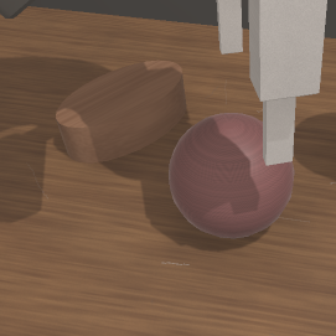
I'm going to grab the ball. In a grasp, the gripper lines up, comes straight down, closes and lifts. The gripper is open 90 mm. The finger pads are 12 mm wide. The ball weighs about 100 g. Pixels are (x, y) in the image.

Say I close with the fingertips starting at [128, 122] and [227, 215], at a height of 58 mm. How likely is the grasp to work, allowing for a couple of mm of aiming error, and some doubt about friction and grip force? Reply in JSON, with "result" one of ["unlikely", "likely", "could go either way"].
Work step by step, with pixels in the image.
Way in: clear.
Between the pads: nothing. They close 2 mm to the side of it.
Answer: {"result": "unlikely"}
